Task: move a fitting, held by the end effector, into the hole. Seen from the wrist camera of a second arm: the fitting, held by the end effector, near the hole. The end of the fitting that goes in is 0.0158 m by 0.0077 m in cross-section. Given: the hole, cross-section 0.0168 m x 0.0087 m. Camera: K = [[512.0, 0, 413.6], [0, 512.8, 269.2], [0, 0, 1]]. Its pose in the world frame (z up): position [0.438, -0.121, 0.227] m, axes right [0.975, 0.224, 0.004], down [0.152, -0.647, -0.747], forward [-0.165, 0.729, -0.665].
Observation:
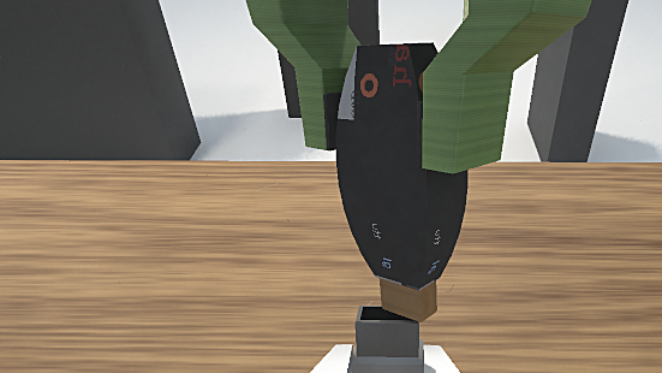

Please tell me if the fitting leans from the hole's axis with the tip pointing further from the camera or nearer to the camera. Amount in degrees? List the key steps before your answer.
If it were straight, the fitting would be seen about 62° from end-on
It's seen about 61° from end-on
Its back end leans 62 - 61 = 1° nearer to the camera, so its tip points further from the camera
So: 1° further

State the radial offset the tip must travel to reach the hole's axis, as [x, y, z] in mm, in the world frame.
[-6.9, 0.4, -0.6]

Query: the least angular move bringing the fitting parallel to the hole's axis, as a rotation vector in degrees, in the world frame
[-1, 2, -1]

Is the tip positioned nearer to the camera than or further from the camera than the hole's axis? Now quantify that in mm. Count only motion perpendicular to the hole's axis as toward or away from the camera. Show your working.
Tip at (409, 310), hole at (388, 313)
Gap along the axis ≈ 2.0 mm
Pushed straight in, it lands at (409, 316)
Its miss has a component of 3.4 px nearer to the camera
Scale that way ≈ 1.53 px/mm
Offset = 3.4 / 1.53 = 2.2 mm
So: 2.2 mm nearer

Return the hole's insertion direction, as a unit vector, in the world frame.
[0.07, -0.30, -0.95]

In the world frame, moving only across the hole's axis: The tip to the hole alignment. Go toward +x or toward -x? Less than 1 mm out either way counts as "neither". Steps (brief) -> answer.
Move to the right ≈ -6.6 mm, along [0.97, 0.25, -0.01]
Move further from the camera ≈ 2.2 mm, along [-0.24, 0.92, -0.31]
x: -6.6 × 0.97 + 2.2 × -0.24 = -6.9 mm
So: -x

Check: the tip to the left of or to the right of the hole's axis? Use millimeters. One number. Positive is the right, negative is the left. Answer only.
6.6

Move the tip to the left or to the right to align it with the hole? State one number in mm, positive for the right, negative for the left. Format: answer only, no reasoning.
-6.6

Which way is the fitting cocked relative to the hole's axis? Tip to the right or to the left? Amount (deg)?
3° right

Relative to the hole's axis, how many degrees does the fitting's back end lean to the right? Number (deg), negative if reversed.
-3

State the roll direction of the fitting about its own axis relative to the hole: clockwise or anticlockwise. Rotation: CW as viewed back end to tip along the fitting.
clockwise

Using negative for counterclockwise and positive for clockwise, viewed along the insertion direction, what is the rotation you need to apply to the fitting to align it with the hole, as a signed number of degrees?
-37°
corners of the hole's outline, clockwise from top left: (362, 306), (414, 307), (414, 320), (359, 319)
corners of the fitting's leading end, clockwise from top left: (383, 309), (398, 299), (435, 312), (421, 322)
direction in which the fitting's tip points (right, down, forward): [0.04, 0.91, 0.41]
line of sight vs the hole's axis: 62°
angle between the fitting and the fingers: 3°
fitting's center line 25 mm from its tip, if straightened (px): (409, 234)
